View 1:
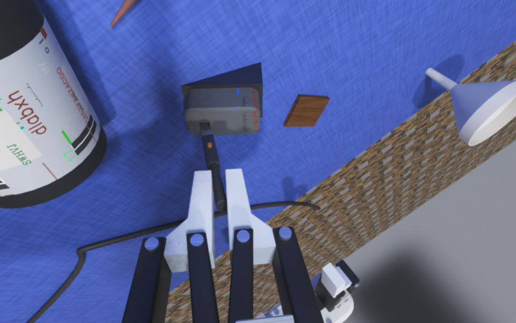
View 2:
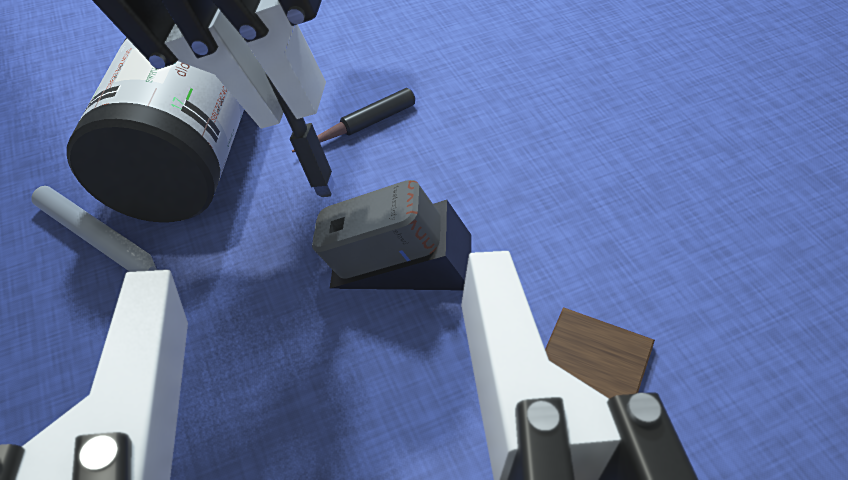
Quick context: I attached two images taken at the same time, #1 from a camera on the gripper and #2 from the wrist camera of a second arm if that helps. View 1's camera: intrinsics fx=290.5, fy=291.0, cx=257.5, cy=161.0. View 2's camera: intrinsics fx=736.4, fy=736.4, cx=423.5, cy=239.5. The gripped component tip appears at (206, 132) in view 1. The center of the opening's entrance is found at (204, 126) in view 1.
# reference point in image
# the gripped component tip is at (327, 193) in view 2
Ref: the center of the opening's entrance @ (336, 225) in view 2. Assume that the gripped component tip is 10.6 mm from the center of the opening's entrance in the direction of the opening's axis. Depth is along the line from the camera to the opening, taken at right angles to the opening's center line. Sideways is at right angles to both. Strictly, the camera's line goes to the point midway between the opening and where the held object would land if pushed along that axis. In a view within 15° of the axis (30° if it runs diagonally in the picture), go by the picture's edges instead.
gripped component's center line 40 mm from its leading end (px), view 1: (218, 188)
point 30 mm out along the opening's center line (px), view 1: (200, 167)
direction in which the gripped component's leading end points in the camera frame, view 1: [-0.25, -0.68, 0.69]
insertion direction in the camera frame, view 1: [-0.04, -0.78, 0.63]
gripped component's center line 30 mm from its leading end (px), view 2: (297, 123)
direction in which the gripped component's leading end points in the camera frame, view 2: [0.24, 0.71, 0.66]
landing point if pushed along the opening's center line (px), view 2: (343, 212)
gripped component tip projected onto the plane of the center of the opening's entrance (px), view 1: (207, 119)

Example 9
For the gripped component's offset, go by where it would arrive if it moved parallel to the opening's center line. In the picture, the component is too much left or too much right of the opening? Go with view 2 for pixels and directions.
Too much right

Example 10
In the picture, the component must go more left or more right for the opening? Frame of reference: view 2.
More left

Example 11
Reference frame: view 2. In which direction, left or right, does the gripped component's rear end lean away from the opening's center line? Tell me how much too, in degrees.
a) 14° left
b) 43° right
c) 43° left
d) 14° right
d

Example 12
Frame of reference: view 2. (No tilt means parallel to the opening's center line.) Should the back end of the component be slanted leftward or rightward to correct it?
It should be slanted leftward.

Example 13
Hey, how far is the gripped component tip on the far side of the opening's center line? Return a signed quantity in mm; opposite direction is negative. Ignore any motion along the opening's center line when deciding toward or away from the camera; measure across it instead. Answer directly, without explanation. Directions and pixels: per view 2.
3.0

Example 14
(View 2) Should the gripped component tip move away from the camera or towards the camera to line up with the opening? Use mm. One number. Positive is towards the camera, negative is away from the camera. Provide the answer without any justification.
3.0

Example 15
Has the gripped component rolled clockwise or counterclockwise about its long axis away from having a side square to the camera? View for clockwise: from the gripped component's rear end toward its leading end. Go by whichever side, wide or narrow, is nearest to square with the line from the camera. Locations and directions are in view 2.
clockwise

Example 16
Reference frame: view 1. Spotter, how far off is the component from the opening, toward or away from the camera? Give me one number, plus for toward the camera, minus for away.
+5.6 mm

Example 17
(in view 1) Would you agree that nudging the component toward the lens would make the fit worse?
Yes
